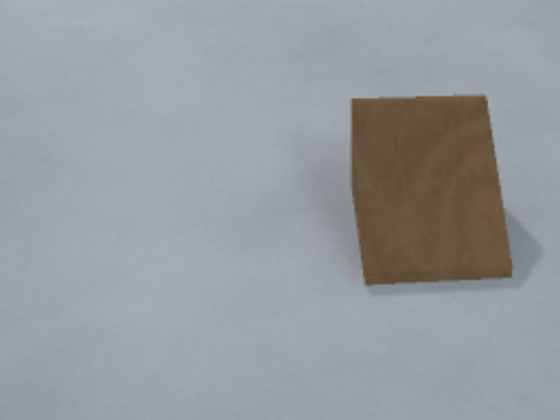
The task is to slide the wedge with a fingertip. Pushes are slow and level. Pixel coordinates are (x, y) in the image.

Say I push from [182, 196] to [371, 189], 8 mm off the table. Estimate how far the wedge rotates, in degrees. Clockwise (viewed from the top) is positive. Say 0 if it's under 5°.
0
